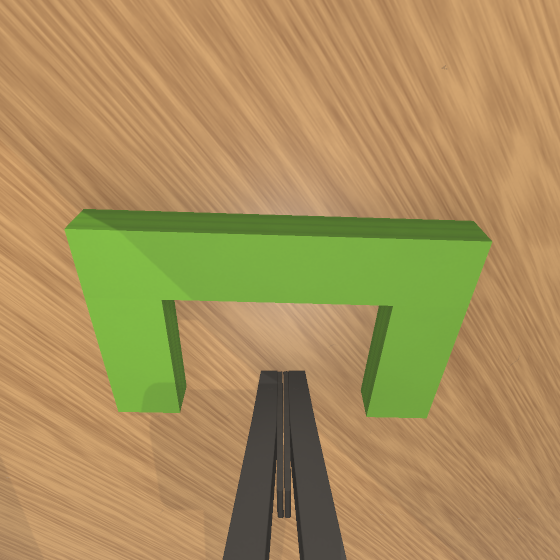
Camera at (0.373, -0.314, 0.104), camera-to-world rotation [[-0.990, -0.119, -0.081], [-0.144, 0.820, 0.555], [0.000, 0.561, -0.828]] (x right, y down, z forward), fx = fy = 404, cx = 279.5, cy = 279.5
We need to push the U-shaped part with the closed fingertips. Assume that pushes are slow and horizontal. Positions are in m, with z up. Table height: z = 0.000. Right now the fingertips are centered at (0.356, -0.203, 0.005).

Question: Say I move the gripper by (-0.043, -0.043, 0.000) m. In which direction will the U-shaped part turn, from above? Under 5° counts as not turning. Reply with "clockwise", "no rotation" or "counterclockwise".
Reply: counterclockwise

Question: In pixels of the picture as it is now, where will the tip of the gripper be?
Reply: (441, 304)

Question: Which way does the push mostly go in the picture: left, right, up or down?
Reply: right

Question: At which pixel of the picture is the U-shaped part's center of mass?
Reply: (277, 307)

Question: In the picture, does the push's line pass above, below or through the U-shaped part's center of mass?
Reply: Below it
